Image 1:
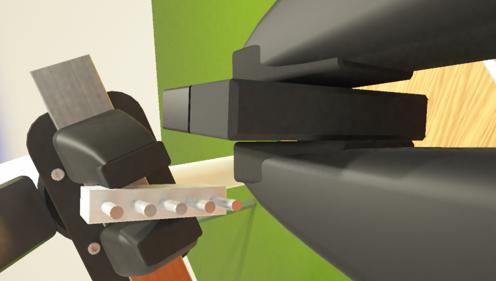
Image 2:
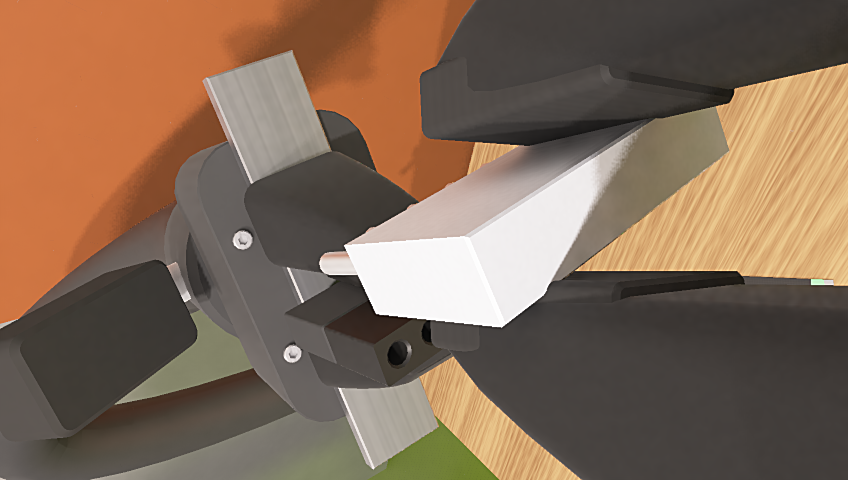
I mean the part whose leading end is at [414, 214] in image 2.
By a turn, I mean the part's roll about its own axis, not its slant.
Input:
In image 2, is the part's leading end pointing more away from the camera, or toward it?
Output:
Away

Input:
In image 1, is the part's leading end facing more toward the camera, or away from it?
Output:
Toward

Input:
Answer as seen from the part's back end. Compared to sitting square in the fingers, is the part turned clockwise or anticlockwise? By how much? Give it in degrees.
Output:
25° anticlockwise

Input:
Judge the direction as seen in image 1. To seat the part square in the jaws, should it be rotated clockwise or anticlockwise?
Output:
Anticlockwise

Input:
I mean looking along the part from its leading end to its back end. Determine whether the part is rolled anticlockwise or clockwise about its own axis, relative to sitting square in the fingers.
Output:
Clockwise
